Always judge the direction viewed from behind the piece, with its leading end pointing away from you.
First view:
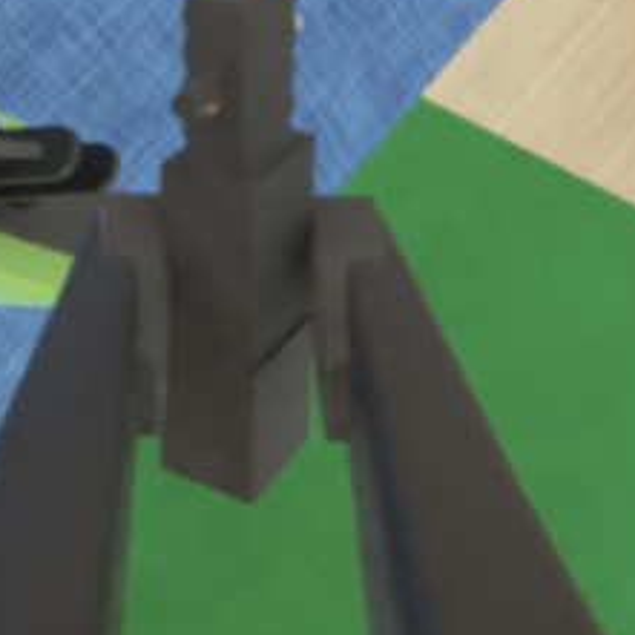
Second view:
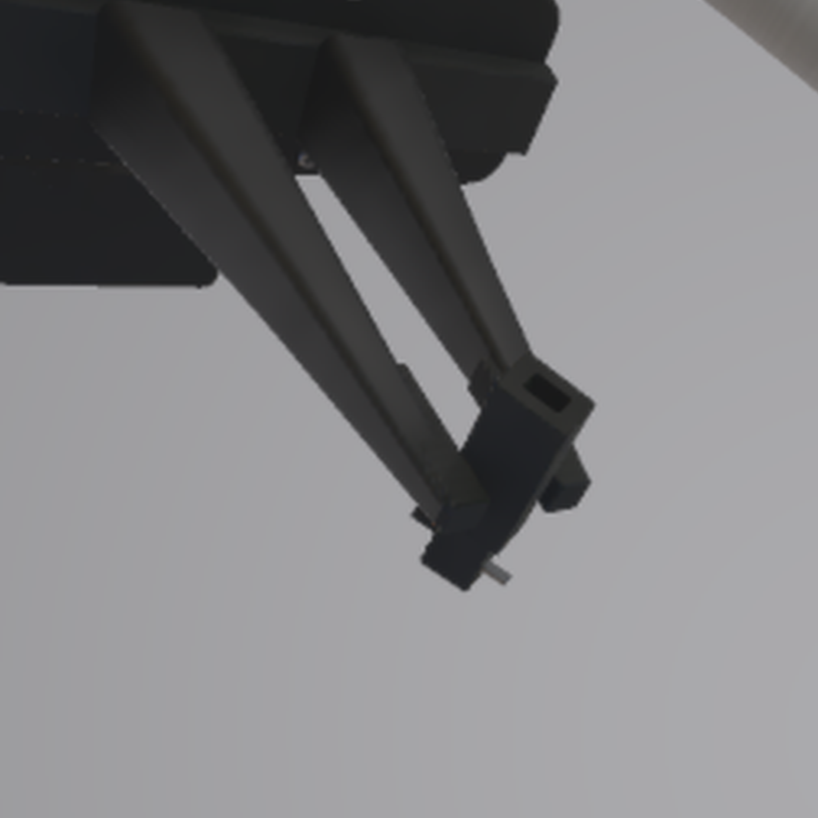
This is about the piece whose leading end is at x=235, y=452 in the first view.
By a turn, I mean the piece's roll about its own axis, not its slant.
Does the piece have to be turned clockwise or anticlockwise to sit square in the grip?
anticlockwise
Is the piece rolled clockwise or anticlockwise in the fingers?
clockwise
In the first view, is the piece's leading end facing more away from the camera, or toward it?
away
